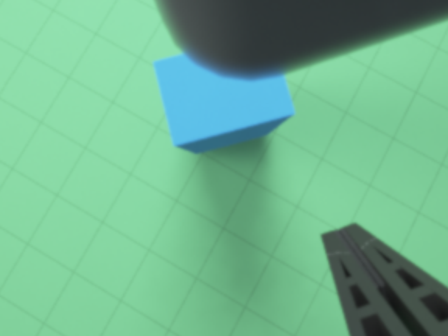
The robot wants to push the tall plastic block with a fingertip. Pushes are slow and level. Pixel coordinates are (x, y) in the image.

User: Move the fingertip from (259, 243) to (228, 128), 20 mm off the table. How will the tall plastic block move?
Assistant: It slides along with almost no turn.
